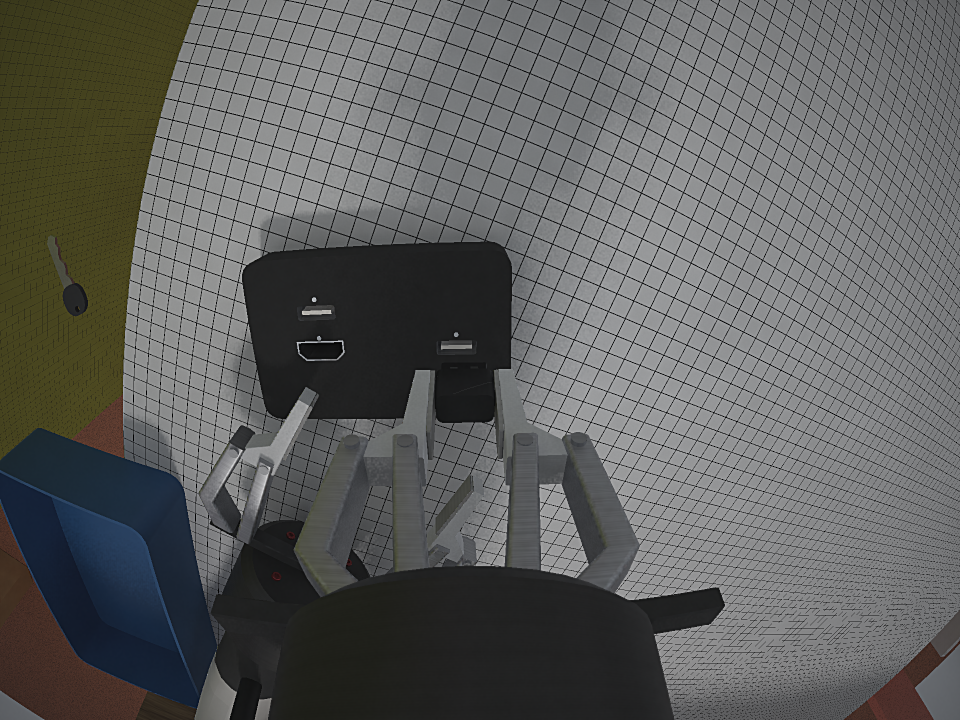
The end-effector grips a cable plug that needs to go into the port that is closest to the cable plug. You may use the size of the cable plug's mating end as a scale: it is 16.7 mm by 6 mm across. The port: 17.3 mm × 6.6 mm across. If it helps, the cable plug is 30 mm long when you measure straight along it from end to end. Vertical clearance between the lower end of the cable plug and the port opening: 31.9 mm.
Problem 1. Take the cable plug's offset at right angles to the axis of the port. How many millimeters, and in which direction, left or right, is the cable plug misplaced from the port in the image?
3.1 mm, right

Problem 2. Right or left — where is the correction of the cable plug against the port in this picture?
Left

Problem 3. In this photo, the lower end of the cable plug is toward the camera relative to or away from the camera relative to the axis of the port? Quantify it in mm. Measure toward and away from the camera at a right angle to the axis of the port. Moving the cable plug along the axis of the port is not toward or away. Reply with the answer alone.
toward, 4.0 mm

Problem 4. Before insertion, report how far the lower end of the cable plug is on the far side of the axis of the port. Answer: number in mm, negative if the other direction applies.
-4.0

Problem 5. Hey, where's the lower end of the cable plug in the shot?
[464, 369]

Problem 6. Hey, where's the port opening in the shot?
[456, 347]

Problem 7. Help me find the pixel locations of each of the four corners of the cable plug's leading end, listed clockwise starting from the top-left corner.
[441, 362], [486, 361], [486, 376], [441, 377]

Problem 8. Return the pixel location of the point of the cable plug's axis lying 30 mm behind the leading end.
[465, 408]

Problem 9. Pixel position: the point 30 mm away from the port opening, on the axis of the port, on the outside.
[455, 377]

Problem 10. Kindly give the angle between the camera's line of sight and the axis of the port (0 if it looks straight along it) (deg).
22°

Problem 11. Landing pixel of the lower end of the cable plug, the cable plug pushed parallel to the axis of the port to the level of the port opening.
[463, 339]

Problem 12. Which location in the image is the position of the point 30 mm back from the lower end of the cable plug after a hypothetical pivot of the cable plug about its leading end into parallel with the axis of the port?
[464, 408]
